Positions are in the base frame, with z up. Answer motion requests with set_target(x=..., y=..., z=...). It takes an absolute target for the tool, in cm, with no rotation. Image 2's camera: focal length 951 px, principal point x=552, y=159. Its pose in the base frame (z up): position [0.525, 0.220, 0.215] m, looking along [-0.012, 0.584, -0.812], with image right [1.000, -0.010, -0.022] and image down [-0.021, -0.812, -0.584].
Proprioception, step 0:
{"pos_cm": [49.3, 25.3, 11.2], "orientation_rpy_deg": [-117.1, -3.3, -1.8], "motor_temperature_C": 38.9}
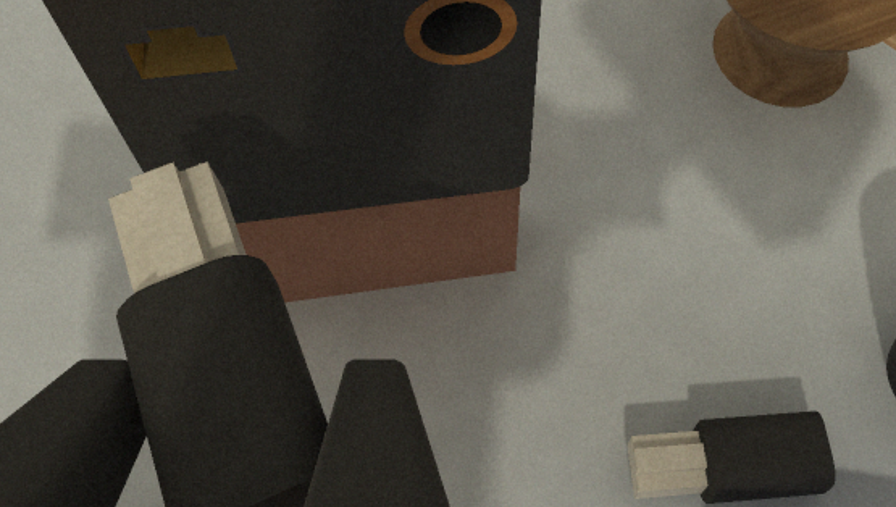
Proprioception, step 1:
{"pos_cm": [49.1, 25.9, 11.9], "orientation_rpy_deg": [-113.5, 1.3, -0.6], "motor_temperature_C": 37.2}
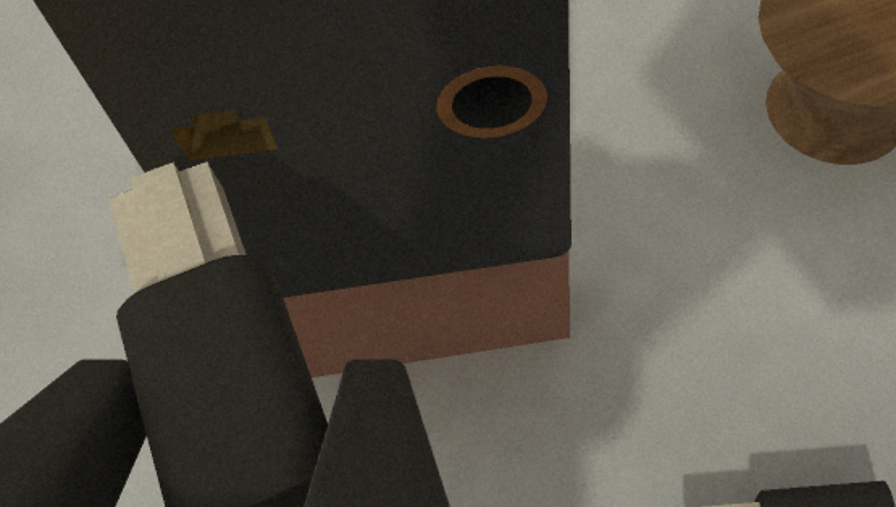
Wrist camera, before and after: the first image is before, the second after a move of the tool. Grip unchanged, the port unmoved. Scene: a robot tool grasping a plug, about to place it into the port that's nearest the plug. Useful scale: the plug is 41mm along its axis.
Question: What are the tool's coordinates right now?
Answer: [49.1, 25.9, 11.9]
